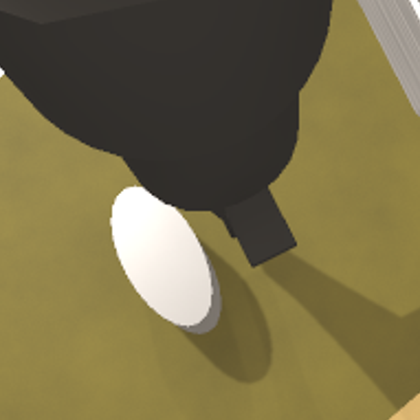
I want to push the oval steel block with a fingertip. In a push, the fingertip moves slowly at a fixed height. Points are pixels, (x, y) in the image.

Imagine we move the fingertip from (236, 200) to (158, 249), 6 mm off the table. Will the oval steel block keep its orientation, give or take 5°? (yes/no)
no
